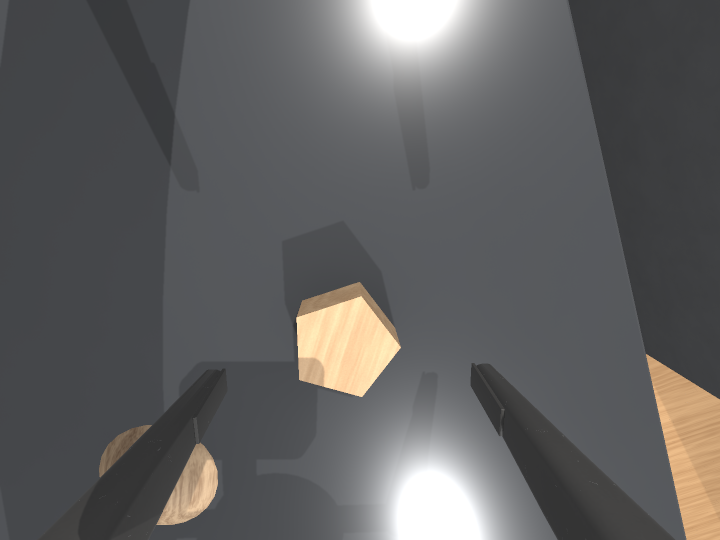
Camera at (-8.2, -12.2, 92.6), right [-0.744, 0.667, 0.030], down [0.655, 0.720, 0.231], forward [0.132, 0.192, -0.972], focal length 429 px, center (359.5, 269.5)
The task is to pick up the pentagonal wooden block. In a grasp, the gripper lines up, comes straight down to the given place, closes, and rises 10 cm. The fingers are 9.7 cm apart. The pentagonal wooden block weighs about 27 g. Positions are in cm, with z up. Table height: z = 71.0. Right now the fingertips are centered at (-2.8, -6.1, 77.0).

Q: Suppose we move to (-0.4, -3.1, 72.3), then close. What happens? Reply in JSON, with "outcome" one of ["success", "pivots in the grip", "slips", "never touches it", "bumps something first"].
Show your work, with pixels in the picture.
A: Open fingertips: (260, 404) and (445, 399)
Their height above the table: 1.3 cm
Way in: clear.
Between the pads: nothing. They close 0.5 cm to the side of it.
Answer: {"outcome": "never touches it"}
